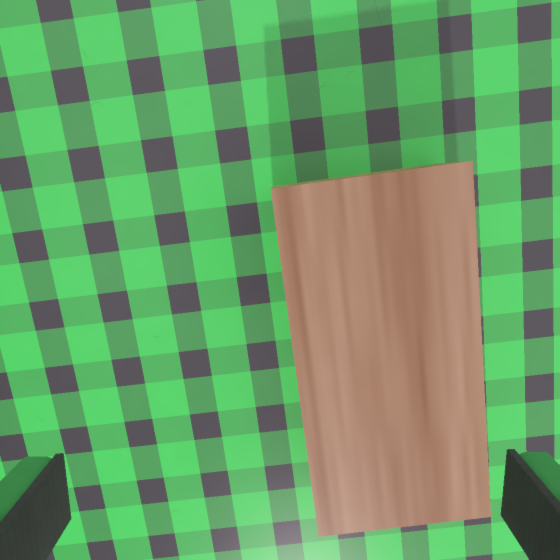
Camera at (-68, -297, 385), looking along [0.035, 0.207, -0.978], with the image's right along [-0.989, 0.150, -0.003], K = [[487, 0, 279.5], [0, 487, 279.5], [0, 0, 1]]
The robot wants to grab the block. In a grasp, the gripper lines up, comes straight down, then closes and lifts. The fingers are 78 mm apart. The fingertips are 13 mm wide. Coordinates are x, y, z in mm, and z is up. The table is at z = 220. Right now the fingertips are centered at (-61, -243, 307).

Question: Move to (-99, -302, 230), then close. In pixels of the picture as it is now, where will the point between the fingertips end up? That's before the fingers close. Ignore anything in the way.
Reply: (379, 143)

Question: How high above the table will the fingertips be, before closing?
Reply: 10 mm

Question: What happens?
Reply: A finger catches its edge, and pushes it aside.

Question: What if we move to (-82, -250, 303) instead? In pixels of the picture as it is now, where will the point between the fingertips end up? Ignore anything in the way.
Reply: (393, 424)

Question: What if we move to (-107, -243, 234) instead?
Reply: (424, 324)

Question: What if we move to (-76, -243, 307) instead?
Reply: (367, 472)

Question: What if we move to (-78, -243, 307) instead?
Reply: (381, 470)
